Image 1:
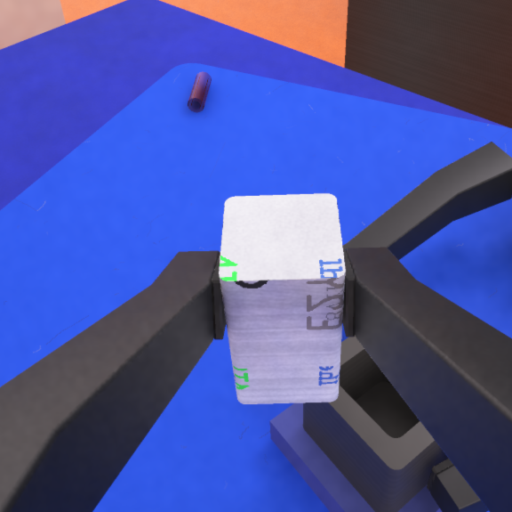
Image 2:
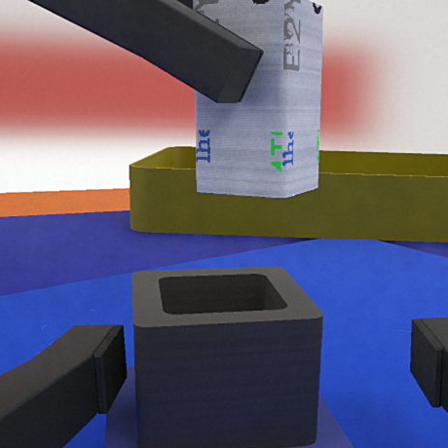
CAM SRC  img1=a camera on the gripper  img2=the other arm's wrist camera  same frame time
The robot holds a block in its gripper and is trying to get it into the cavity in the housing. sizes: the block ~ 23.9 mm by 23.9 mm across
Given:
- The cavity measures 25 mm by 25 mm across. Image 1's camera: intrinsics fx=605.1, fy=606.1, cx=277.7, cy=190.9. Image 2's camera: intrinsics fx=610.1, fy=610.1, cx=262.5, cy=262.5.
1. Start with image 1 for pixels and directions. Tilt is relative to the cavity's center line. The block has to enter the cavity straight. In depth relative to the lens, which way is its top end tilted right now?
Toward the lens
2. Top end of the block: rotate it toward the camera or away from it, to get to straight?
Away
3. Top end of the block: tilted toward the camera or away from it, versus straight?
Toward
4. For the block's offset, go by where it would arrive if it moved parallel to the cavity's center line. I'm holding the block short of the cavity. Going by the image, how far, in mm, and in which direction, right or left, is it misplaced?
27.9 mm, left
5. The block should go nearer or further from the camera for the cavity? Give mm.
Further, 9.5 mm.
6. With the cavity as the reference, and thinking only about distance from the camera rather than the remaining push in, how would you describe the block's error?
Closer to the camera than the target
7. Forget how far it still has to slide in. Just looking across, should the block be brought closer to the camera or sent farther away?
farther away
